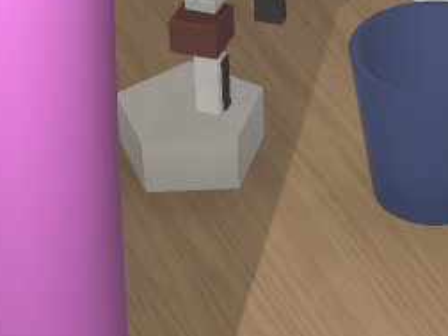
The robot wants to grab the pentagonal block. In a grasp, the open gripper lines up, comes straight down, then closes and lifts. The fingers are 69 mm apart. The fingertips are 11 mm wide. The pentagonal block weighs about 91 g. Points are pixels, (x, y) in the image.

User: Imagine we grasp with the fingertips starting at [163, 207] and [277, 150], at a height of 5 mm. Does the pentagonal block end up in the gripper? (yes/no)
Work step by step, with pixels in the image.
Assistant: Way in: clear.
The fingers overlap it by 24 mm from their tips.
They only catch its edge, so the first finger pushes it aside.
Answer: no
